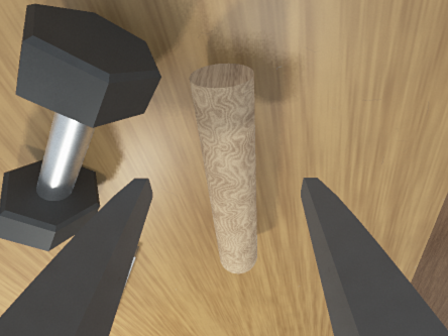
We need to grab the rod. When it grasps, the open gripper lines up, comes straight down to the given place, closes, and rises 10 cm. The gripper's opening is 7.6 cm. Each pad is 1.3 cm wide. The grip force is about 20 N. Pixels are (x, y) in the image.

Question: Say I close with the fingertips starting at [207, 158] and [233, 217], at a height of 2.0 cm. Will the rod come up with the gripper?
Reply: No.
